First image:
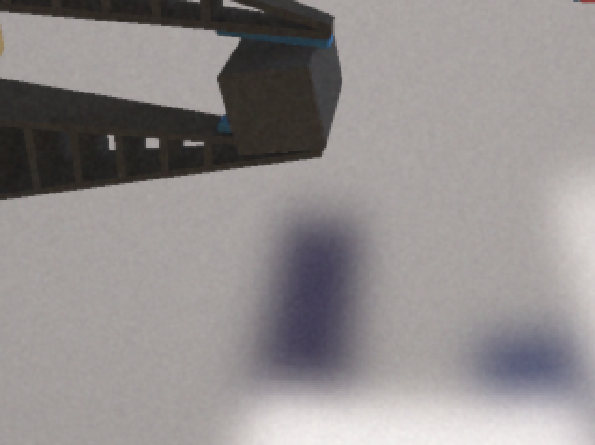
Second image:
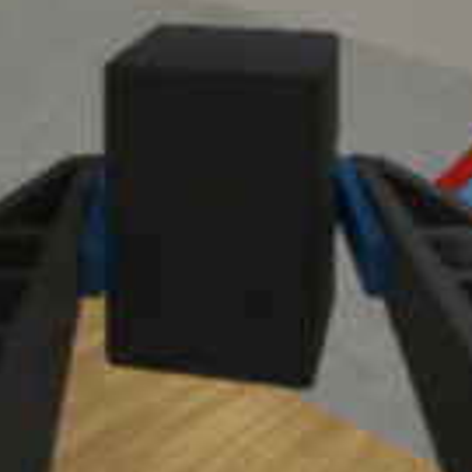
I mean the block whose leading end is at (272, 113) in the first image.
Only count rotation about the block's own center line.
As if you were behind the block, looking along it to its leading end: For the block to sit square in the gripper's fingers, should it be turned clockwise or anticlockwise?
Anticlockwise
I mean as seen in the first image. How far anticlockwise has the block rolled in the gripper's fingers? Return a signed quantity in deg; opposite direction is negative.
13.6
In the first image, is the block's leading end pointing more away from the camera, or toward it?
Toward
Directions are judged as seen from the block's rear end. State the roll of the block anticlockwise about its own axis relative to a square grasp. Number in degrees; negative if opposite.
-13.6
